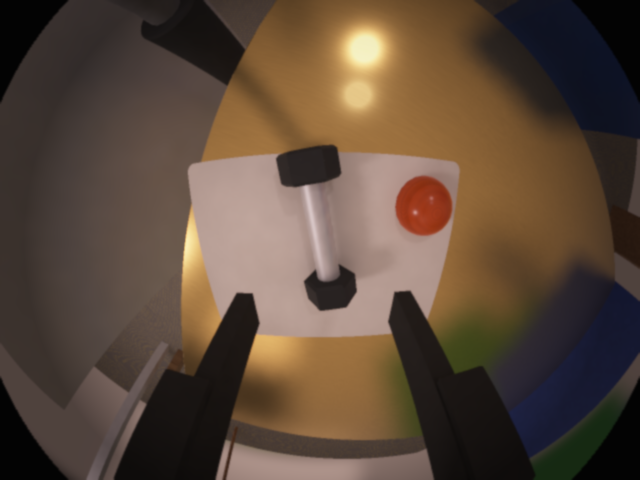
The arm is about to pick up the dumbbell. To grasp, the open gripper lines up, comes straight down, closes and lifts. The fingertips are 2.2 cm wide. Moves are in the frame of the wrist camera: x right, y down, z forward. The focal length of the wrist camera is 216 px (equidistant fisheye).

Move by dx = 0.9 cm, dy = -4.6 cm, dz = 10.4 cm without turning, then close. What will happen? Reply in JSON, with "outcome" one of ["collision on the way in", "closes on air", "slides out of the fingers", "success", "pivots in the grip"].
{"outcome": "success"}

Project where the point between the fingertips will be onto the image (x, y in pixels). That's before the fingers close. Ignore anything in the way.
(330, 230)

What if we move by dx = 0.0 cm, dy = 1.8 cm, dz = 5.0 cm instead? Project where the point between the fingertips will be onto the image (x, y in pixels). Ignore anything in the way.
(322, 311)

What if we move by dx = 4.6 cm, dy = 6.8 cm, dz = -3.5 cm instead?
(409, 435)

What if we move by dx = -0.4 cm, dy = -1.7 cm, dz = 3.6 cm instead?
(317, 269)

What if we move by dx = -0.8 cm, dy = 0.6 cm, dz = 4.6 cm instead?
(311, 297)

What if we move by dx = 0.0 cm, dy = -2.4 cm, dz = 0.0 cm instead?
(323, 264)

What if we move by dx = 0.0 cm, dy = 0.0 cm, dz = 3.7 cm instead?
(322, 292)

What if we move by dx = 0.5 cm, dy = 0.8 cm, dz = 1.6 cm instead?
(331, 313)

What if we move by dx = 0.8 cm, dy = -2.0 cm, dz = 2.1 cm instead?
(335, 267)
